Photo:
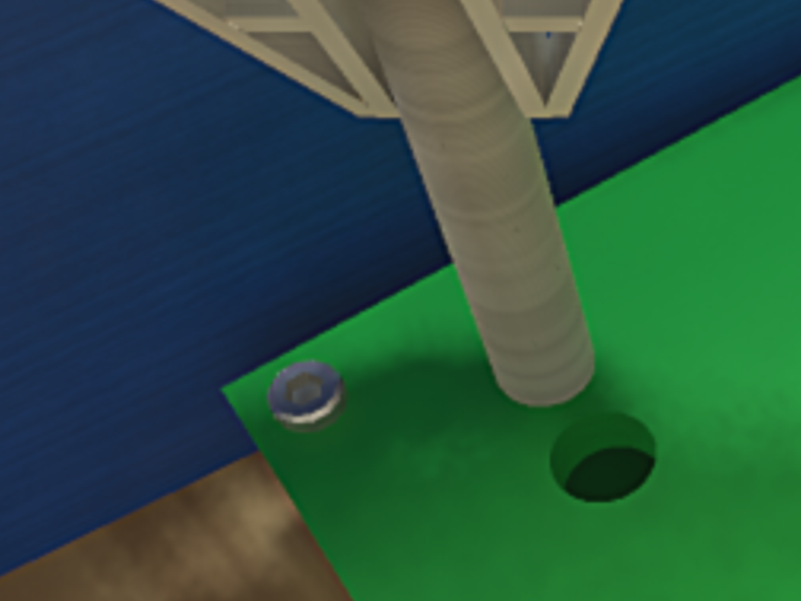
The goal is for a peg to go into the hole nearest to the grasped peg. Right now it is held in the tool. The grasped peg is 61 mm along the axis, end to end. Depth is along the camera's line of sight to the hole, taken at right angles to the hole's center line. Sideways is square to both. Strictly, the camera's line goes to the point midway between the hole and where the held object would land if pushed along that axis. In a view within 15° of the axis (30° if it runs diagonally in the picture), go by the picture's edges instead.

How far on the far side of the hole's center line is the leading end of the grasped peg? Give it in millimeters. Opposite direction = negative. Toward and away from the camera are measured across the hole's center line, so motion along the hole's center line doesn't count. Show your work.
Tip at [544, 363], hole at [603, 456]
Gap along the axis ≈ 3.2 mm
Pushed straight in, it lands at [553, 385]
Its miss has a component of 82.9 px away from the camera
Scale that way ≈ 10.27 px/mm
Offset = 82.9 / 10.27 = 8.1 mm
Answer: +8.1
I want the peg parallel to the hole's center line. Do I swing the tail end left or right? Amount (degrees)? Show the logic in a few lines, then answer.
Tip at [544, 363]
30 mm back along its center line: [461, 102]
If it were straight, that would be at [446, 101]
The difference has a component of 13.5 px right
At about 15.45 px/mm, that's 13.5 / 15.45 = 0.9 mm
Its tail end leans asin(0.9 / 30) = 2° that way, so its tip points left
Answer: left, 2°
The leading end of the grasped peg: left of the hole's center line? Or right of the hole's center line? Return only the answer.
left
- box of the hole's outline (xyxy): [550, 411, 656, 502]
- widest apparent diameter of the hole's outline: 108 px
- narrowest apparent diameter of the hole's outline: 90 px
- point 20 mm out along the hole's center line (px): [550, 306]
